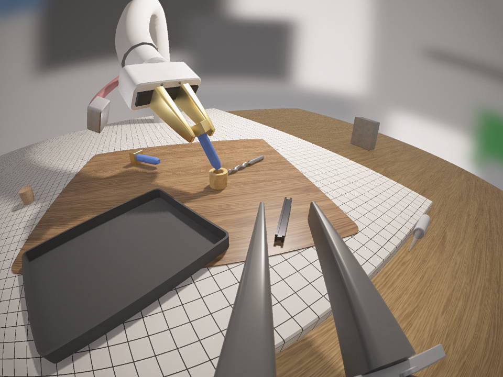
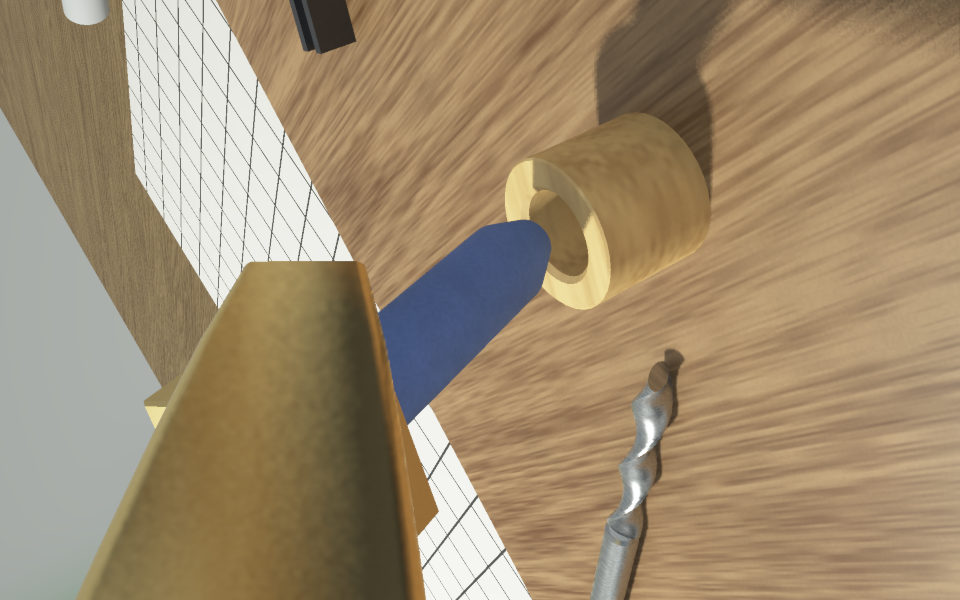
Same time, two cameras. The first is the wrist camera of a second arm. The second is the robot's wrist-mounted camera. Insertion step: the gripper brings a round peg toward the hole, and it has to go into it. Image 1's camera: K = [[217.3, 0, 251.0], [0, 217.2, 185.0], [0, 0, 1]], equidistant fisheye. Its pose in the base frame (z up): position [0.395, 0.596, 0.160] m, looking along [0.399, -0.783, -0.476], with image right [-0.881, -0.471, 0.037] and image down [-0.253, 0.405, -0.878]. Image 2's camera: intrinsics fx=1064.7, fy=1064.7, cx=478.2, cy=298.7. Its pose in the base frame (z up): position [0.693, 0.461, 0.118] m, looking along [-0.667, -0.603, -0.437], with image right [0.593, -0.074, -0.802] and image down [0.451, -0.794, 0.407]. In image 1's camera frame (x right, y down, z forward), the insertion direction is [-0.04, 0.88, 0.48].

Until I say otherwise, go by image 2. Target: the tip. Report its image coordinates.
(528, 243)
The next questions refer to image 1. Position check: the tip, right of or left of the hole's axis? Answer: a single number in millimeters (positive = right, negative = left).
+1
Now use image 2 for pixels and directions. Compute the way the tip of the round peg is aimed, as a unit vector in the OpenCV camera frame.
[0.48, -0.45, 0.75]
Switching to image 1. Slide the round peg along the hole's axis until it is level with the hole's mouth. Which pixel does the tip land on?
(218, 171)
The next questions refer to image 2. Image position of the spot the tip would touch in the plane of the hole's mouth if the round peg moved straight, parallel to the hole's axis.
(549, 232)
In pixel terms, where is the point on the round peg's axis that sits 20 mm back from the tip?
(471, 295)
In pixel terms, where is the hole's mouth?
(553, 235)
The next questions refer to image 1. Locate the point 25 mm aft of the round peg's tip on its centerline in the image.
(211, 153)
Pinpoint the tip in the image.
(218, 168)
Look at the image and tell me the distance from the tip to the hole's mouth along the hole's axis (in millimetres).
5 mm
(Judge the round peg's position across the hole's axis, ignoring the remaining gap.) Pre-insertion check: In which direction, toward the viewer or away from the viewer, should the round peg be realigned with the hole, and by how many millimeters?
Away from the viewer, 1 mm
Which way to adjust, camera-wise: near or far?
Far.
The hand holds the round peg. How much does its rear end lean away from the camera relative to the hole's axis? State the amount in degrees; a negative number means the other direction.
+9
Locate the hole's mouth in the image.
(218, 171)
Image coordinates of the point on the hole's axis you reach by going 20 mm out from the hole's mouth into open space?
(217, 158)
